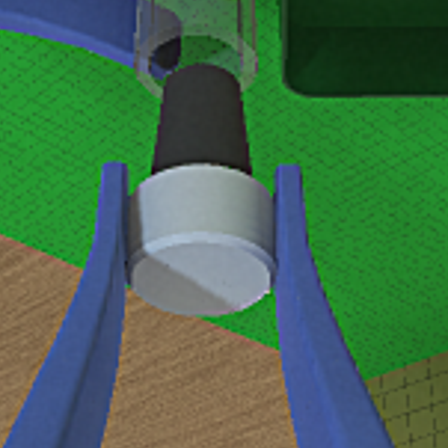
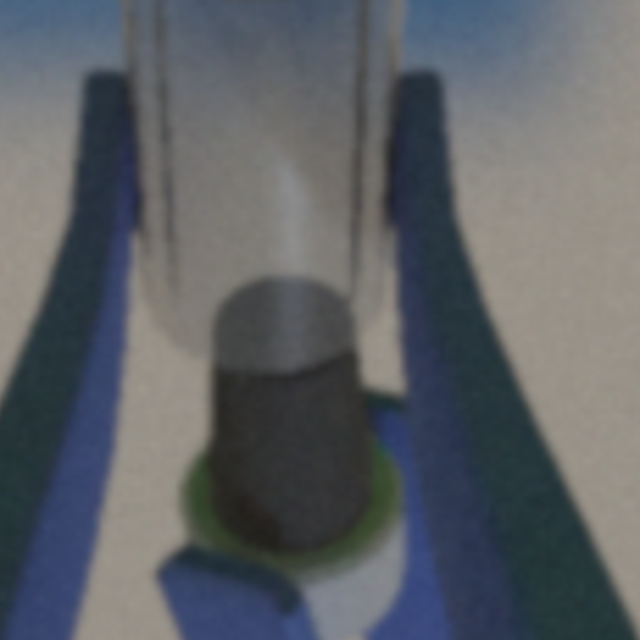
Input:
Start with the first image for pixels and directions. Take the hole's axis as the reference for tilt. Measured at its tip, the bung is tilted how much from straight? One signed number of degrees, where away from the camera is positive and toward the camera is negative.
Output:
+2°
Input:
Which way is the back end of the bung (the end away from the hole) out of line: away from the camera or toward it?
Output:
Toward it
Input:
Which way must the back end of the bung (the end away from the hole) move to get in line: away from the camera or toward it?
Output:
Away from the camera
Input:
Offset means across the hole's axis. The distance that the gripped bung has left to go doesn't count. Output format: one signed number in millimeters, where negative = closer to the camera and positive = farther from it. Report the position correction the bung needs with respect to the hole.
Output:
1.4
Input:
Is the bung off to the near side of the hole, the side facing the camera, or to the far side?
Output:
near
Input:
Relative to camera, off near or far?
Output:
Near
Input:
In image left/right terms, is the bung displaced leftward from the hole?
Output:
No
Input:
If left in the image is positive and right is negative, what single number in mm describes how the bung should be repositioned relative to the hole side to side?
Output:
+1.1 mm
